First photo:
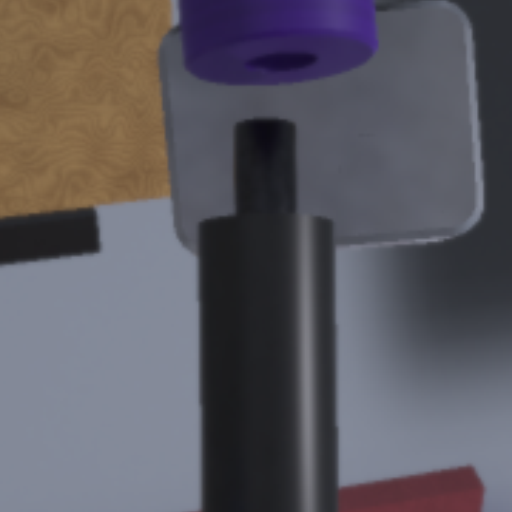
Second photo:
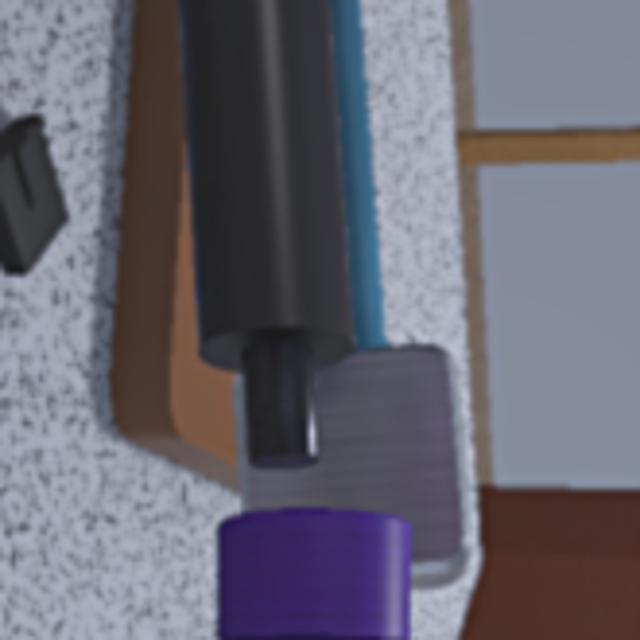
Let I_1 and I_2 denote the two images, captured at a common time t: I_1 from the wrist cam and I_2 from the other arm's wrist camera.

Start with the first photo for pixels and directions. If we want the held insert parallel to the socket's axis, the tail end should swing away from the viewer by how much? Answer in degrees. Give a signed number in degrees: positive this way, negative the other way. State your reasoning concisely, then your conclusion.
If it were straight, the held insert would be seen about 78° from end-on
It's seen about 77° from end-on
Its tail end leans 78 - 77 = 1° toward the viewer, so its leading end points away from the viewer
Answer: 1
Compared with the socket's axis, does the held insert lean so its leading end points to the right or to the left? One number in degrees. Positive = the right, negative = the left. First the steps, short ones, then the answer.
Leading end at (264,125)
30 mm back along its center line: (269,473)
If it were straight, that would be at (295,471)
The difference has a component of 25.8 px to the left
At about 11.55 px/mm, that's 25.8 / 11.55 = 2.2 mm
Its tail end leans asin(2.2 / 30) = 4° that way, so its leading end points to the right
Answer: 4
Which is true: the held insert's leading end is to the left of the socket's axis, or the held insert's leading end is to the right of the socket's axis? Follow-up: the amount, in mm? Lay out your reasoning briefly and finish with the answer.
Leading end at (264,125), socket at (281,62)
Gap along the axis ≈ 3.4 mm
Pushed straight in, it lands at (261,86)
Its miss has a component of 21.9 px to the left
Scale that way ≈ 12.01 px/mm
Offset = 21.9 / 12.01 = 1.8 mm
Answer: 1.8 mm left
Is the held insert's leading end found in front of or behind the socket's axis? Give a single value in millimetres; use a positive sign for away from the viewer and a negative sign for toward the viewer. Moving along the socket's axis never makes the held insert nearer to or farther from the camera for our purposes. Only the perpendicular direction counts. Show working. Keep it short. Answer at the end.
Leading end at (264,125), socket at (281,62)
Gap along the axis ≈ 3.4 mm
Pushed straight in, it lands at (261,86)
Its miss has a component of 21.8 px away from the viewer
Scale that way ≈ 2.97 px/mm
Offset = 21.8 / 2.97 = 7.3 mm
Answer: 7.3
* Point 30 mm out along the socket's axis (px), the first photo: (314,433)
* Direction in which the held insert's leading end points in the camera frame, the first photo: [-0.01, -1.00, 0.00]
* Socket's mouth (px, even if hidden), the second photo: (314,522)
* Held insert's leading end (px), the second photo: (284,463)
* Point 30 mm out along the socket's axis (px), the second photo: (316,158)
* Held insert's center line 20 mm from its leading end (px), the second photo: (267,206)
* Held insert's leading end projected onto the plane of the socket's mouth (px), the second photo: (283,507)
